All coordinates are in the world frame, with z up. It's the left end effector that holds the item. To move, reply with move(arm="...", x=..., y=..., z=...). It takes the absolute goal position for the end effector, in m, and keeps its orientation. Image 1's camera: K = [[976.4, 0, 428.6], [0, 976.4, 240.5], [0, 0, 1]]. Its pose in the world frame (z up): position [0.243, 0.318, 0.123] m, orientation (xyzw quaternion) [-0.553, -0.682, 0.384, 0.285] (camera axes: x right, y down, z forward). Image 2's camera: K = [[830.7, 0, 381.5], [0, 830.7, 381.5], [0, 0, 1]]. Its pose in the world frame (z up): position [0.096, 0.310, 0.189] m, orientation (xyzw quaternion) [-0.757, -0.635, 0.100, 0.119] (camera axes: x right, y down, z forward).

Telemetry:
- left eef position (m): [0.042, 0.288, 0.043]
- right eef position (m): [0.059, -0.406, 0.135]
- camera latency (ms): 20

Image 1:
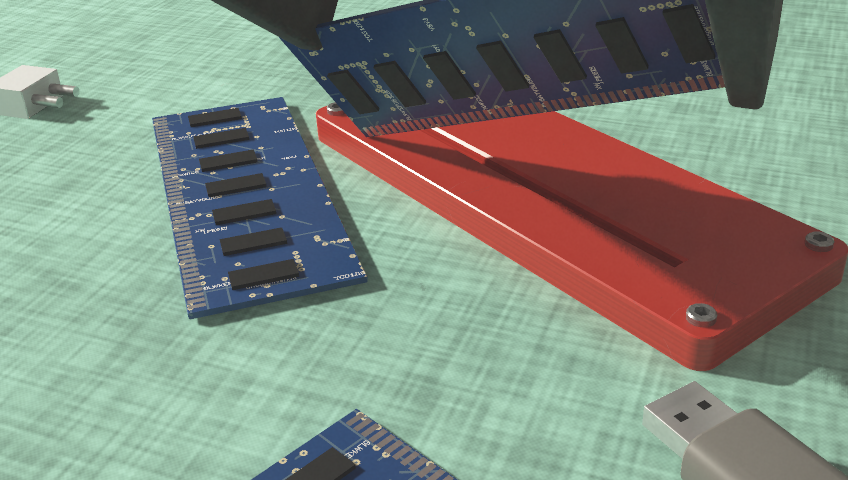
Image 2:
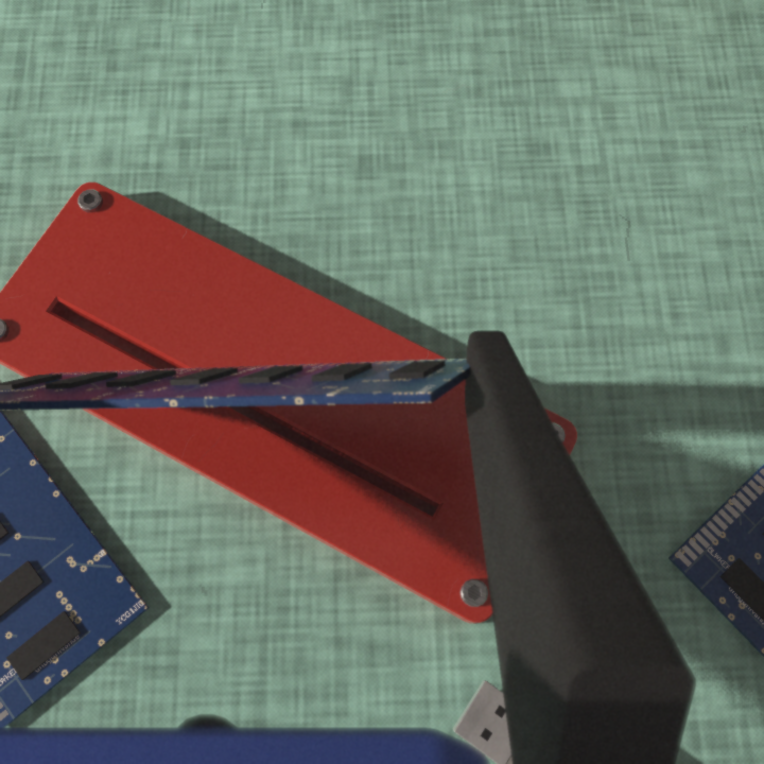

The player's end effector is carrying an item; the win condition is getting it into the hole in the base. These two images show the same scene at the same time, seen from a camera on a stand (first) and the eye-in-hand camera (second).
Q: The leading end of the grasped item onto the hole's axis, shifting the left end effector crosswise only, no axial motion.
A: move(arm="left", x=0.044, y=0.283, z=0.043)
